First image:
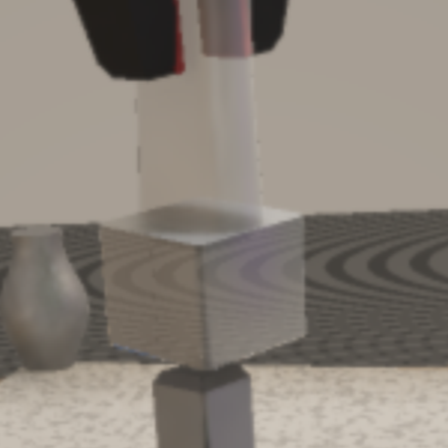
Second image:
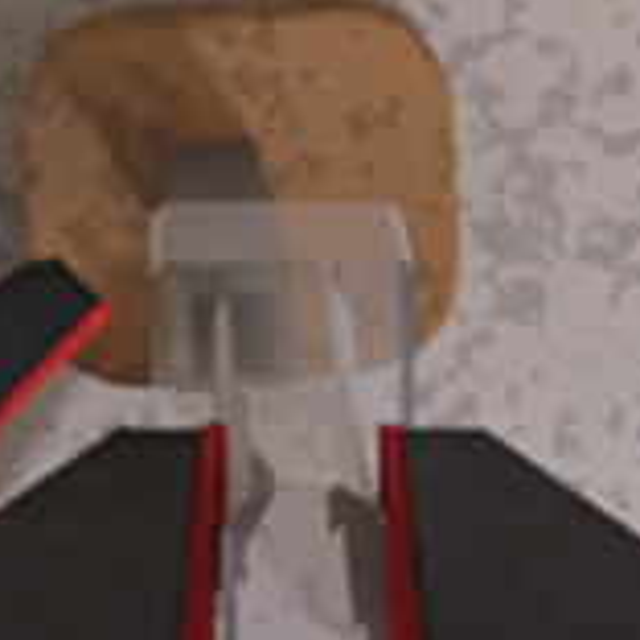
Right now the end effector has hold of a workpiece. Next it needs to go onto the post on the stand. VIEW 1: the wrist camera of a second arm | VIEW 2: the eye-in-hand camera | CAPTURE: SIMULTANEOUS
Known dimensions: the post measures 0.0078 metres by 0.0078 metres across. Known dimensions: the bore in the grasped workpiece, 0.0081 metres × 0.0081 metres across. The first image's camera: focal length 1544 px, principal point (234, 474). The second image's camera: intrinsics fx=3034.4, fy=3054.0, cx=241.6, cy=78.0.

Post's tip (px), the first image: (200, 367)
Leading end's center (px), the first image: (207, 339)
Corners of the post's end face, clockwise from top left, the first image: (159, 370), (199, 356), (241, 364), (202, 378)
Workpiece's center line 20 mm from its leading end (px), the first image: (197, 151)
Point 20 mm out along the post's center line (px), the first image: (187, 175)
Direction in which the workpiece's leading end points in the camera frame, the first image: [0.04, 0.92, 0.39]
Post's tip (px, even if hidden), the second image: (233, 335)
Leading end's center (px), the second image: (276, 321)
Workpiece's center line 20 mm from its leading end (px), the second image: (286, 428)
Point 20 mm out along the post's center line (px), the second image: (248, 426)
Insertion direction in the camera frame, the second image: [-0.04, -0.18, 0.98]
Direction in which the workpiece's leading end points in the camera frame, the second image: [-0.02, -0.22, 0.97]
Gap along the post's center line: 2.2 mm
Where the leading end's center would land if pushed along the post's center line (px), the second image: (274, 312)
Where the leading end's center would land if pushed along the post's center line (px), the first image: (208, 359)

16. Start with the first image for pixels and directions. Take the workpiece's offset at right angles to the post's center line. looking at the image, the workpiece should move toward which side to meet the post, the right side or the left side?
the left side

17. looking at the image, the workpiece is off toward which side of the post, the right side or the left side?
the right side

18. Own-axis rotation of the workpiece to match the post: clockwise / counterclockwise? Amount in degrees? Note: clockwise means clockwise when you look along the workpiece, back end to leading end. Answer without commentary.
3 deg counterclockwise

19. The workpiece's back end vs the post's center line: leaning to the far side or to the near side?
Near side

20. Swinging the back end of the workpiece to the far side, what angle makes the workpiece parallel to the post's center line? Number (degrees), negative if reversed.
3

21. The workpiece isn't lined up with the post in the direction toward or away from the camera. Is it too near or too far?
Too far

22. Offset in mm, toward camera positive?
-2.9 mm

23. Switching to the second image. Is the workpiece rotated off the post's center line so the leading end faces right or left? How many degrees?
2 deg right

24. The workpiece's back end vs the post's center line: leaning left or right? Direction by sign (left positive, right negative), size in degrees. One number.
2
